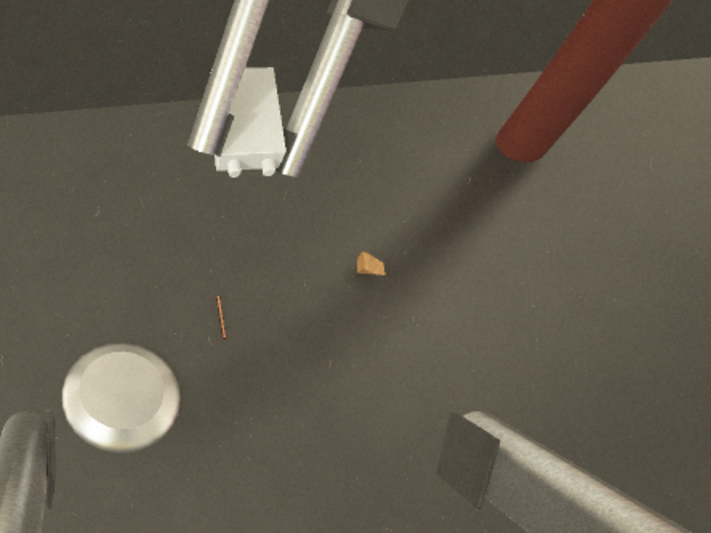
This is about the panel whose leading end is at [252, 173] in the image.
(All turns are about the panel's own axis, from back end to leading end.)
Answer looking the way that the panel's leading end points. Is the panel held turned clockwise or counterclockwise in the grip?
Clockwise

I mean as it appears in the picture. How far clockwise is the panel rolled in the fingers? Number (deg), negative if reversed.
-18

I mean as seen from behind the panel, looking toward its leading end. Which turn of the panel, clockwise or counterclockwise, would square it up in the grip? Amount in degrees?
18° counterclockwise

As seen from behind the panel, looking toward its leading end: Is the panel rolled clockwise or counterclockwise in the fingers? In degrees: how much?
18° clockwise
